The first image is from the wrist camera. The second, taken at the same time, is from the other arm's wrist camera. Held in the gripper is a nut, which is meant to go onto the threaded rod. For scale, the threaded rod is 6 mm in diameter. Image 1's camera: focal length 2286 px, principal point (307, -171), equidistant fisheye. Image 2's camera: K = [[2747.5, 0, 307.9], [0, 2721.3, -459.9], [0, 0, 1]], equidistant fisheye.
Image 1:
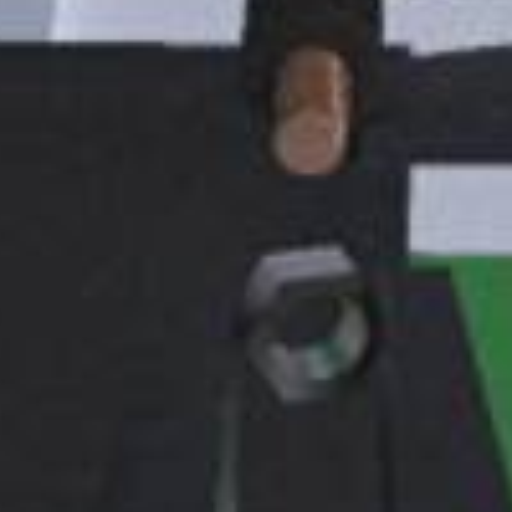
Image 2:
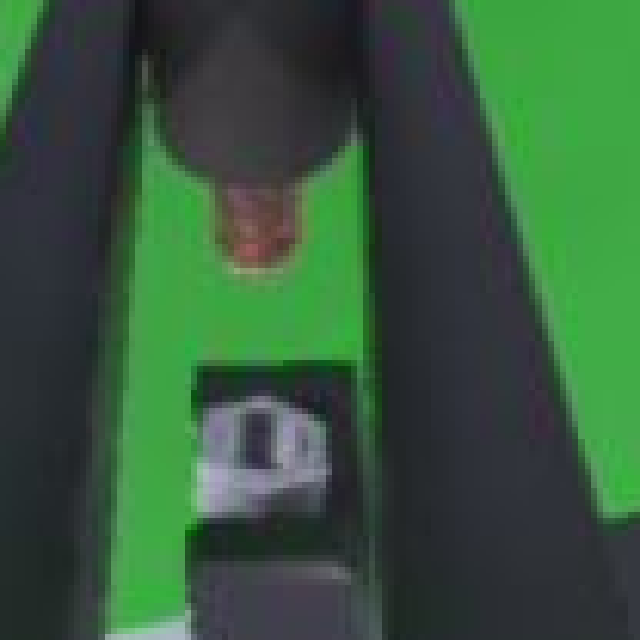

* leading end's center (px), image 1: (302, 309)
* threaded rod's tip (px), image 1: (309, 145)
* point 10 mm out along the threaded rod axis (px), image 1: (307, 203)
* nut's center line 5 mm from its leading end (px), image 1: (319, 336)
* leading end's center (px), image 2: (264, 440)
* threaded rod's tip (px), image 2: (256, 241)
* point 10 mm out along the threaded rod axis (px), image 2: (258, 323)
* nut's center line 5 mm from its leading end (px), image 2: (256, 487)
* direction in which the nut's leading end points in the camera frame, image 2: [0.12, -0.91, -0.39]
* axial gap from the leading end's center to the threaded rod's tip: 26.0 mm
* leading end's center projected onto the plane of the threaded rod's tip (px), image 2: (259, 239)
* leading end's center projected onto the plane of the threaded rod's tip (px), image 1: (307, 147)

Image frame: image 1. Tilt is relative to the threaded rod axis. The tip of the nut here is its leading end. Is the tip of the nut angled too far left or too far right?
Too far left

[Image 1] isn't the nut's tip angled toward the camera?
no

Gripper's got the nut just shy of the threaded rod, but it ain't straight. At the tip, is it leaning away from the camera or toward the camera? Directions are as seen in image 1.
Away

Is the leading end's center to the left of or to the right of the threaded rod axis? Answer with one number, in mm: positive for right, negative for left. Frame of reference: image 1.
-0.1
